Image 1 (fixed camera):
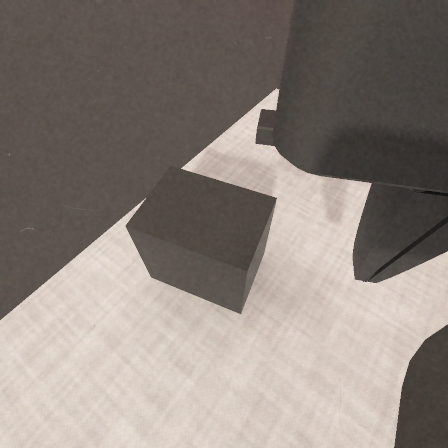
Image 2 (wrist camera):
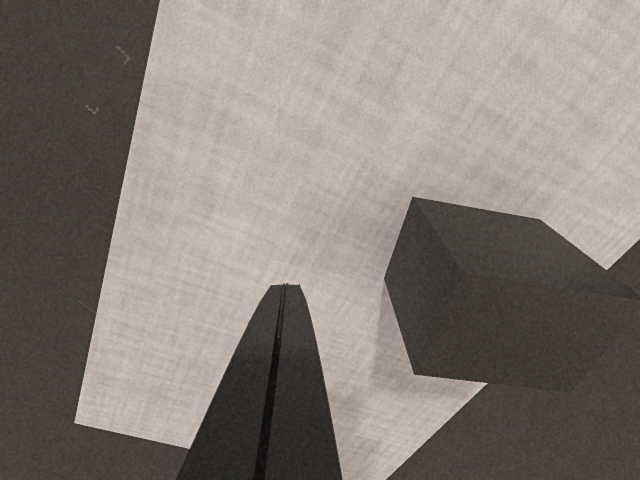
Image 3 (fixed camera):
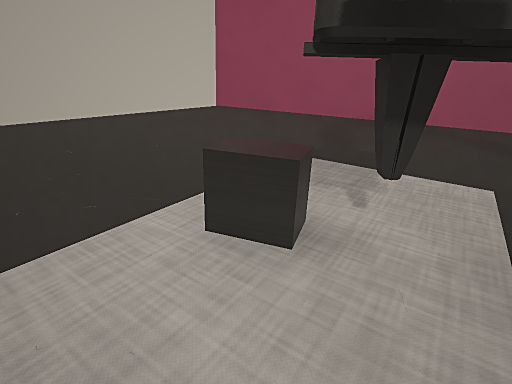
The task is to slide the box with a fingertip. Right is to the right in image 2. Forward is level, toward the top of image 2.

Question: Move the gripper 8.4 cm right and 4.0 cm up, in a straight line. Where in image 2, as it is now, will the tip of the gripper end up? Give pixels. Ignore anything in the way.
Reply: (616, 395)

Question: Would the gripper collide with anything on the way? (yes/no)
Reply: no
